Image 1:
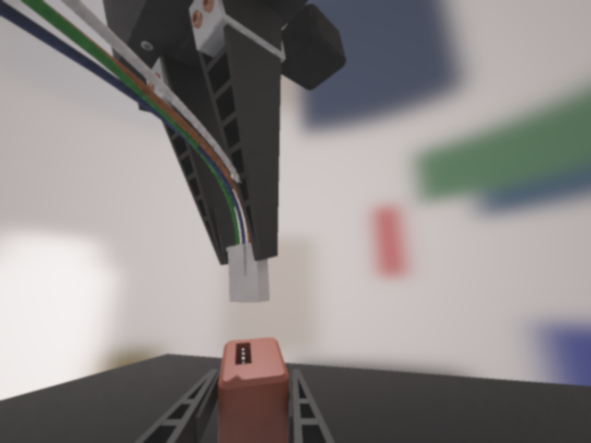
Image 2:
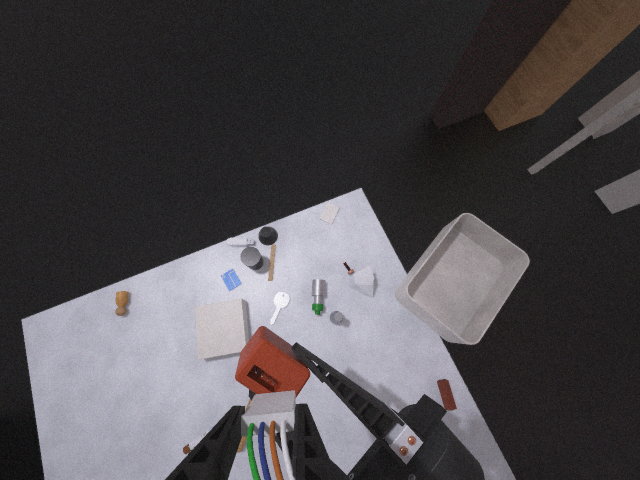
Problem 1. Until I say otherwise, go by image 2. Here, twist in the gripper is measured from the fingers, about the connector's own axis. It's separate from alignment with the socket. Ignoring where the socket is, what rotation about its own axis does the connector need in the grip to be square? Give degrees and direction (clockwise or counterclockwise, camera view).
4.0° clockwise

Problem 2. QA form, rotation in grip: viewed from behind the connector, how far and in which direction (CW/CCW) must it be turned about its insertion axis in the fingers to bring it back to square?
4.0° CW

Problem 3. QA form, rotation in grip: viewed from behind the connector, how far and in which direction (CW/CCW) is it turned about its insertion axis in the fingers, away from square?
4.0° CCW

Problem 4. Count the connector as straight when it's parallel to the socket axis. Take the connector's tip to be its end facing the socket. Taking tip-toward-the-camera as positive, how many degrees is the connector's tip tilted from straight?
-6.1 degrees

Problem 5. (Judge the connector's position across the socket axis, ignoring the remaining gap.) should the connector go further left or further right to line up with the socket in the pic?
further left

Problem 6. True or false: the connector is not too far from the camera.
False

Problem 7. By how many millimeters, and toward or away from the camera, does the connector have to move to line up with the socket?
1 mm toward the camera.

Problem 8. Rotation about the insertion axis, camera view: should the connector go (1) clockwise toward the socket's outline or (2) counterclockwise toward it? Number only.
1

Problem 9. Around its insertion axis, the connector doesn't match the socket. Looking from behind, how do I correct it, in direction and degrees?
Clockwise by 40.5°

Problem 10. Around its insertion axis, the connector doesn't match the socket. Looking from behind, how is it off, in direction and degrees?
Counter-clockwise by 40.5°

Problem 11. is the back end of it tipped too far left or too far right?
left

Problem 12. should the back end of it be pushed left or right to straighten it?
right
